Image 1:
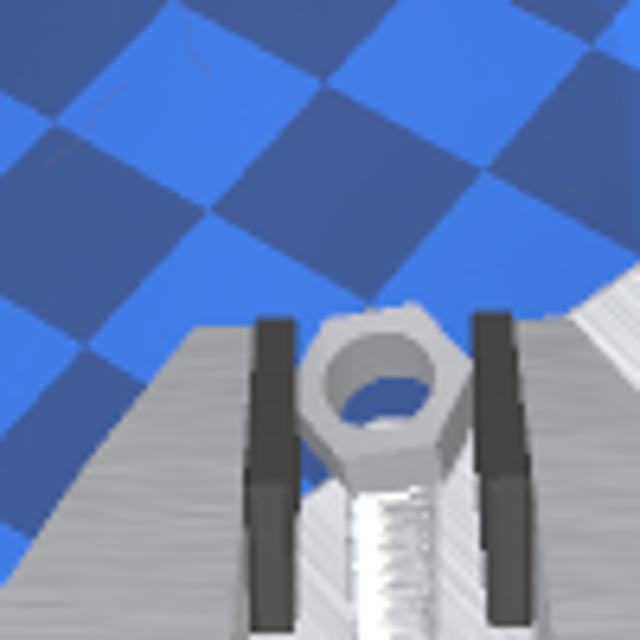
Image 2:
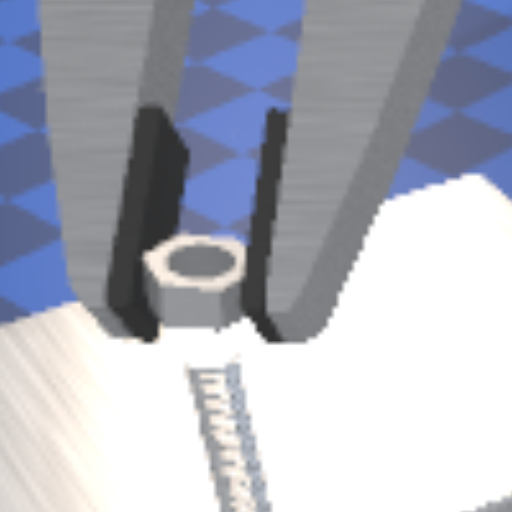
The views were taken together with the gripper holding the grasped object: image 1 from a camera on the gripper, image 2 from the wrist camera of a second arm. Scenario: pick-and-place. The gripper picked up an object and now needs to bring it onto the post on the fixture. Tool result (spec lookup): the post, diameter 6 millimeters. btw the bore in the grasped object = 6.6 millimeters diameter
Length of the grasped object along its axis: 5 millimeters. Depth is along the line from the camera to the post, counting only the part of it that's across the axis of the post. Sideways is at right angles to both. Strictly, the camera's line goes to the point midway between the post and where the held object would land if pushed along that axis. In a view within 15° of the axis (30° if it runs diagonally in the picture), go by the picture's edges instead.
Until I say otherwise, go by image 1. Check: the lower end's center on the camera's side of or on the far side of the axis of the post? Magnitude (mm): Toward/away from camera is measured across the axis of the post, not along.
camera's side, 1 mm
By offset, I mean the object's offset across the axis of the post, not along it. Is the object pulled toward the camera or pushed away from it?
pulled
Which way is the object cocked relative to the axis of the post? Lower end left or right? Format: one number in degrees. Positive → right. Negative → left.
8
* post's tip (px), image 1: x=391, y=456
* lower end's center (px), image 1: x=392, y=423
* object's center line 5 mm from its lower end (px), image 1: x=379, y=381
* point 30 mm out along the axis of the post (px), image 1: x=384, y=157
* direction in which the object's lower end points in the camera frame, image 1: [0.15, 0.54, 0.83]
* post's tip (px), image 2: x=211, y=353
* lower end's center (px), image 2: x=203, y=305
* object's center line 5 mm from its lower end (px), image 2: x=200, y=262
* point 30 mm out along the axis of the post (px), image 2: x=148, y=82
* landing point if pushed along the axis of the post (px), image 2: x=212, y=348
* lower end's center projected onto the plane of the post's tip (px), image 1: x=393, y=469
